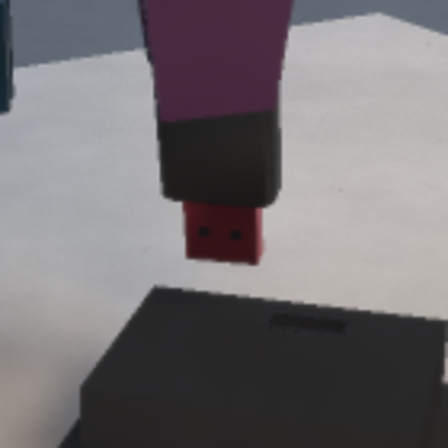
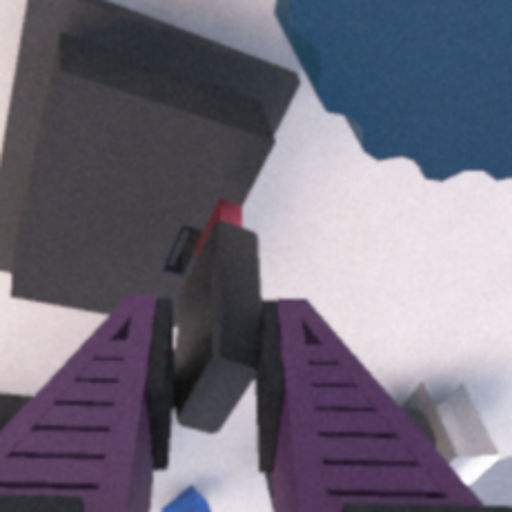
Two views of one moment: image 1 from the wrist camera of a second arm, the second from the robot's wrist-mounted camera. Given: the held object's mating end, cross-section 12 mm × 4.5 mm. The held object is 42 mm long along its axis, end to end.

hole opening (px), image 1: [307, 323]
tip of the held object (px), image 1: [224, 255]
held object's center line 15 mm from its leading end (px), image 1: [221, 175]
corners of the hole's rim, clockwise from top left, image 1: [273, 312], [347, 321], [342, 334], [266, 325]
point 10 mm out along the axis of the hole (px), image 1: [309, 267]
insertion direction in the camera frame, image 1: [0.01, 0.90, 0.44]
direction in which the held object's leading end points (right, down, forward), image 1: [0.08, 0.80, 0.59]
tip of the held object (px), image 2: [218, 228]
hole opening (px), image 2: [183, 251]
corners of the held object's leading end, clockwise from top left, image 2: [219, 196], [242, 205], [217, 257], [195, 249]
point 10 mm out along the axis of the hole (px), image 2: [189, 283]
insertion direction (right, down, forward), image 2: [-0.14, -0.78, 0.61]
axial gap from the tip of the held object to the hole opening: 10 mm
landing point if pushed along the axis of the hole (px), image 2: [210, 195]
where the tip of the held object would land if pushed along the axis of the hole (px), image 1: [223, 312]
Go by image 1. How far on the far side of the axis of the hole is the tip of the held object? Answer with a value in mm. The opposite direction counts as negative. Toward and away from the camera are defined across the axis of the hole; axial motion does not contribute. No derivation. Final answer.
+3
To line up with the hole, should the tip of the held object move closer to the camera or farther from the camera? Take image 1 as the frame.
closer
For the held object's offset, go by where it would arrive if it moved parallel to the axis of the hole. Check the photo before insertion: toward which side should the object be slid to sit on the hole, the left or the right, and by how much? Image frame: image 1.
The right, 14 mm
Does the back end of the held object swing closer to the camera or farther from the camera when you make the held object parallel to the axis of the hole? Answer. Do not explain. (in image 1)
farther
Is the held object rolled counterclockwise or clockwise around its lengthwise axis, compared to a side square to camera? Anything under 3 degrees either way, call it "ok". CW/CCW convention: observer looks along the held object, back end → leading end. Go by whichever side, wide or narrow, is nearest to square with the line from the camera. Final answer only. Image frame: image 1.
clockwise
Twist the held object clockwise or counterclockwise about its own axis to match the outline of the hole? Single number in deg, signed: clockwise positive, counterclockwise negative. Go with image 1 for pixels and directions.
+1
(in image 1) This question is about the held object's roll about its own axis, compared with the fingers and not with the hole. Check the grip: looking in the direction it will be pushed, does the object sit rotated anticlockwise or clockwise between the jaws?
It sits rotated clockwise between the jaws.
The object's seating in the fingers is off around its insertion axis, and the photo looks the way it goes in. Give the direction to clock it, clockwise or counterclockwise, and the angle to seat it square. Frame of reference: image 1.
counterclockwise, 21°
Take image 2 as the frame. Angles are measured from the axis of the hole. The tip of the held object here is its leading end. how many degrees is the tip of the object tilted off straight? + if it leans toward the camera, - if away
-6°
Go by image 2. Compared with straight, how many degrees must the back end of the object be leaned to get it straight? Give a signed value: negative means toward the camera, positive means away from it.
+6°
